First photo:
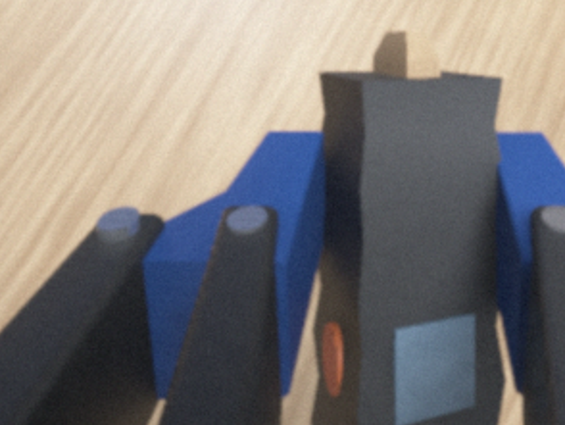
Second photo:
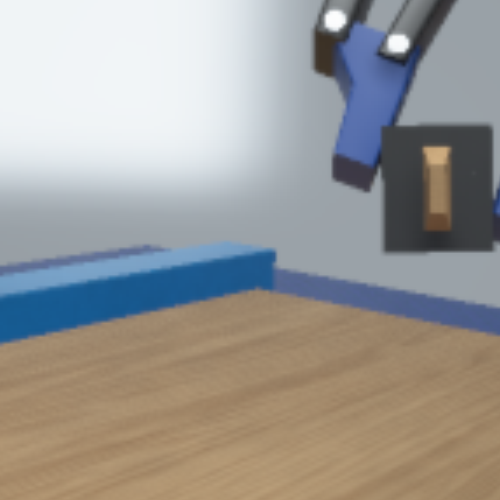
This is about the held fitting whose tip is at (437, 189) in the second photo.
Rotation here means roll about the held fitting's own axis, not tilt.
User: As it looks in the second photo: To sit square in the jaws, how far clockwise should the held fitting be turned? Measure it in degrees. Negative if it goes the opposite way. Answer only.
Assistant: 22
